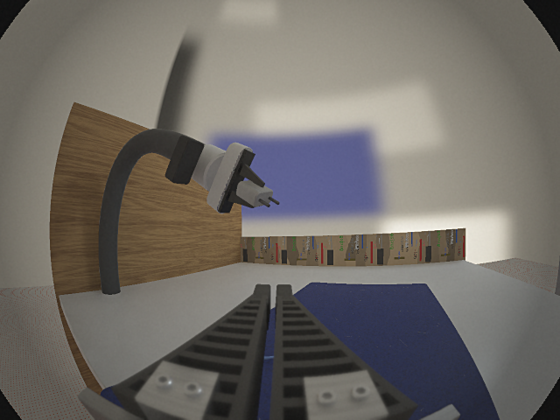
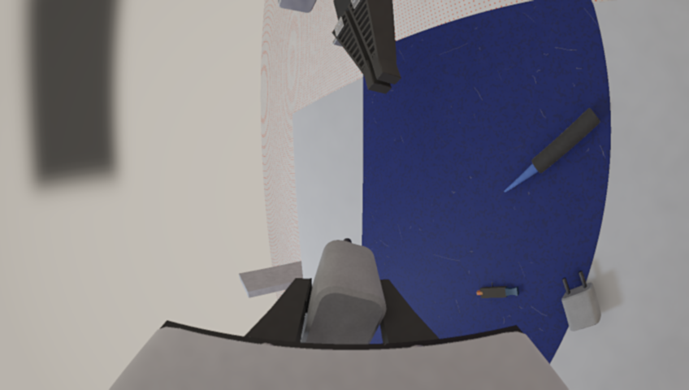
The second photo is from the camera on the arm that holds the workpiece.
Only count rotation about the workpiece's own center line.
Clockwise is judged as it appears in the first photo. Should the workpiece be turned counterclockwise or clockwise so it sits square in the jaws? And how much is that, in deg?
clockwise, 16.4°

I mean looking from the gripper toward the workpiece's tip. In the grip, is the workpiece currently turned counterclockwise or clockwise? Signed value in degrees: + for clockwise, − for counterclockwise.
16.4

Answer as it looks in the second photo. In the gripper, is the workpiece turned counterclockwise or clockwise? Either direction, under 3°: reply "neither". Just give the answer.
clockwise

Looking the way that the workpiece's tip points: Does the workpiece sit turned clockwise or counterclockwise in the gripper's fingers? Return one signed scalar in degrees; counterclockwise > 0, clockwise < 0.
-16.4
